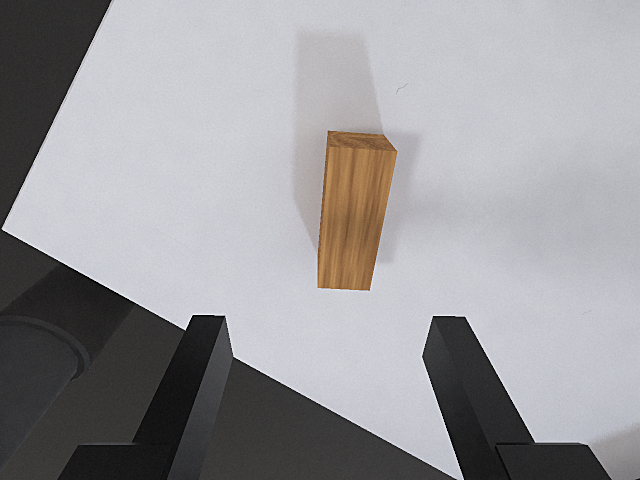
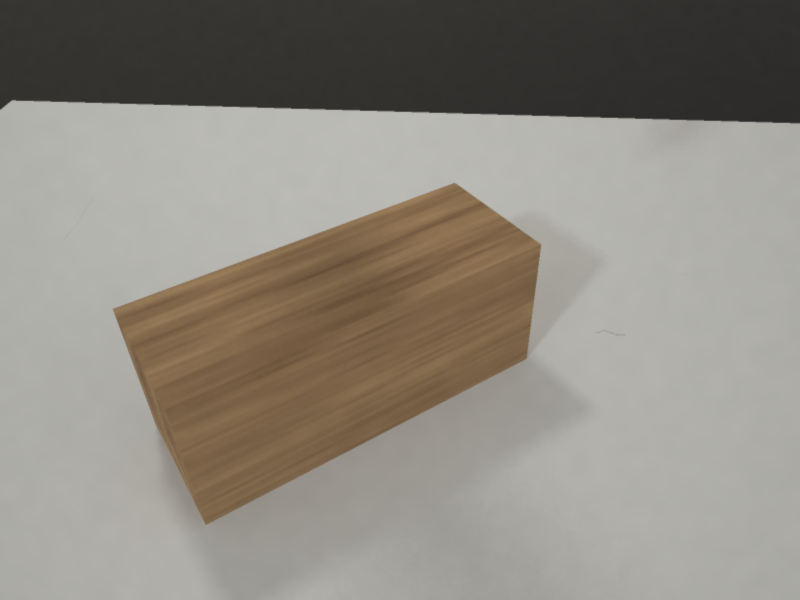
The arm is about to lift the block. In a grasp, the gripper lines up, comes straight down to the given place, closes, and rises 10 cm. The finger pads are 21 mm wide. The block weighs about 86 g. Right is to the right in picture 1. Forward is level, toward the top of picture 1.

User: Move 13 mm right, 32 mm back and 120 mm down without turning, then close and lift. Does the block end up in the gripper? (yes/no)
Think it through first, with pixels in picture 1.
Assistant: Open fingertips: (293, 239) and (388, 240)
Their height above the table: 9 mm
Way in: clear.
The fingers overlap it by 31 mm from their tips.
Width at the pads: 37 mm
Once gripped, the pads press on it about 5° from head-on.
Weight: about 86 g
Center of mass: (349, 213), 27 mm horizontally from the middle of where it's gripped
The pads can hold that.
Answer: yes
